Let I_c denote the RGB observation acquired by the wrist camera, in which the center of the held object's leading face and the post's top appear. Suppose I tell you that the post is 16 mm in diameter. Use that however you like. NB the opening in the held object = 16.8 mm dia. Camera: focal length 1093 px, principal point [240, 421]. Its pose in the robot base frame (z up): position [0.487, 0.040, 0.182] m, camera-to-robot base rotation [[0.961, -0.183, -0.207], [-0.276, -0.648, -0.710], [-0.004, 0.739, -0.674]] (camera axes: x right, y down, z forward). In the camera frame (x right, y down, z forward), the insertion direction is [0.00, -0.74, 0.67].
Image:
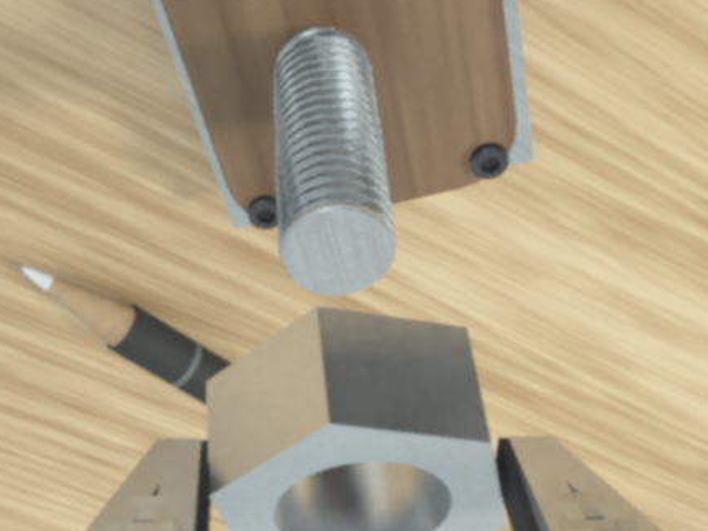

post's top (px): [337, 254]
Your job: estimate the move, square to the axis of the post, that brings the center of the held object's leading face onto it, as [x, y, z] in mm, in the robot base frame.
[-1.6, -12.2, 0.0]
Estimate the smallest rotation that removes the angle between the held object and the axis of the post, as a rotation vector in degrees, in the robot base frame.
[-7, -1, 0]
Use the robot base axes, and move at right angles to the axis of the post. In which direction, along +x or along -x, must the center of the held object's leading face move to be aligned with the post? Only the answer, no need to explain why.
-x
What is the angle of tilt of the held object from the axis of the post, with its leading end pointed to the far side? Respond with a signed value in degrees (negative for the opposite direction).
-6
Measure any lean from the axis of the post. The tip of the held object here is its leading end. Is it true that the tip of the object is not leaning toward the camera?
No
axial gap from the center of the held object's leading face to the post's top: 38 mm
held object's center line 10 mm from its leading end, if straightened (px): [354, 473]
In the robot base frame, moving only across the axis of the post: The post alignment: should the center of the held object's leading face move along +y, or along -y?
-y
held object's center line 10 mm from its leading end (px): [358, 479]
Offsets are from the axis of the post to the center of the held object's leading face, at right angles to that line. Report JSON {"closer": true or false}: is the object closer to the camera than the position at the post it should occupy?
{"closer": true}
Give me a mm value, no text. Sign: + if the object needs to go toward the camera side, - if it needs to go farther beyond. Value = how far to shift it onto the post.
-12
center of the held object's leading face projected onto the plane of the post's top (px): [329, 177]
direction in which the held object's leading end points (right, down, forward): [-0.04, -0.81, 0.59]
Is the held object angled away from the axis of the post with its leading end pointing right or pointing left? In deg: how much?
2 degrees left
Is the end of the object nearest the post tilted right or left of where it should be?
left
